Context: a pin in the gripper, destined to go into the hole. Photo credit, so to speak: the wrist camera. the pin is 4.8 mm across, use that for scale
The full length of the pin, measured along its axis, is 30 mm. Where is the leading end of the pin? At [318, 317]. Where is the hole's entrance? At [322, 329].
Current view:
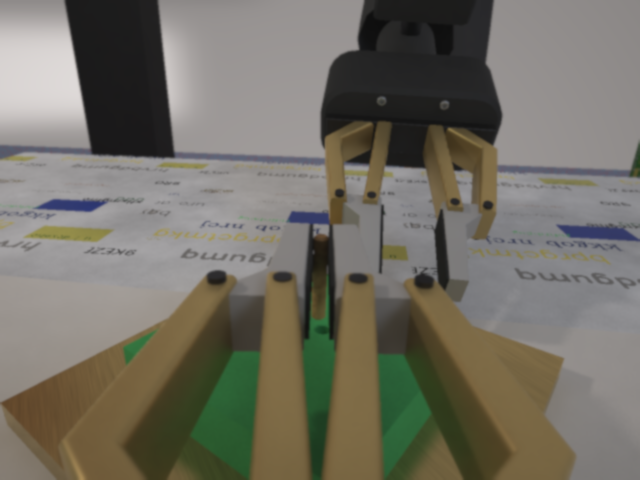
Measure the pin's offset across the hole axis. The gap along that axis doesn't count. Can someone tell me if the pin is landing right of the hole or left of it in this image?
It's landing left of it.
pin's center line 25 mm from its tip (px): [320, 250]
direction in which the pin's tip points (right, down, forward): [-0.03, 0.92, 0.39]
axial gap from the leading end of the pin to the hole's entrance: 4 mm
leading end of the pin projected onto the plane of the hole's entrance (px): [318, 328]
